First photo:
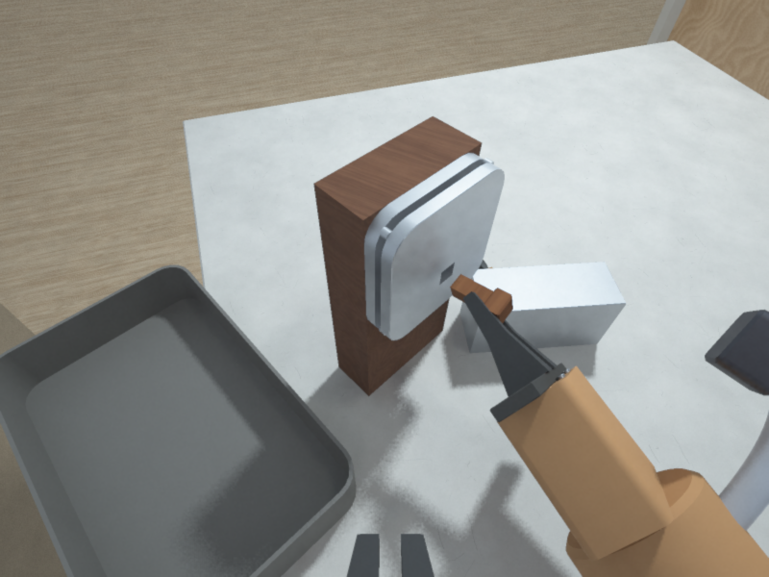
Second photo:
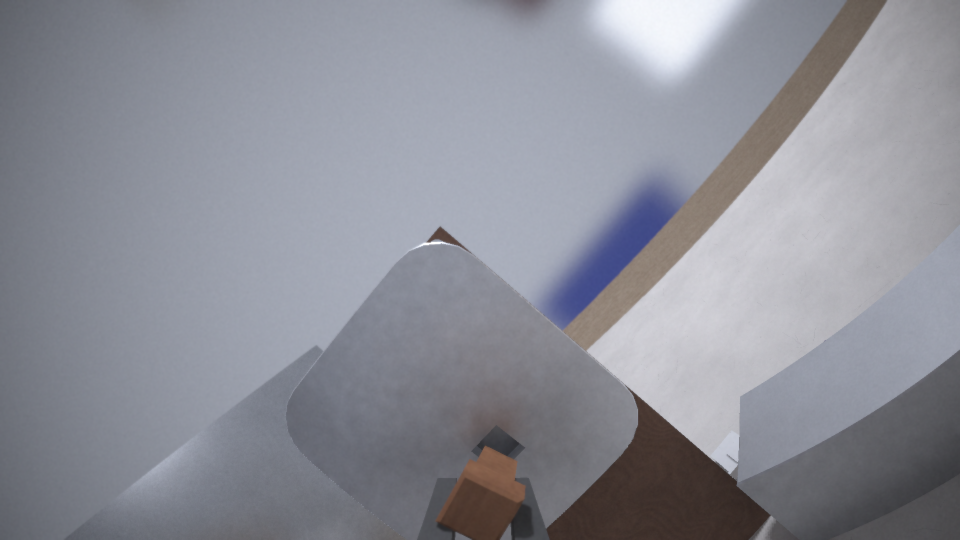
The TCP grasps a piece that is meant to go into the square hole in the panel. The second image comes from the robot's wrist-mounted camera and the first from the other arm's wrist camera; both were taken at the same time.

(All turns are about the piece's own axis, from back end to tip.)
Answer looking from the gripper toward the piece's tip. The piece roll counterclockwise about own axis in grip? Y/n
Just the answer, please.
no
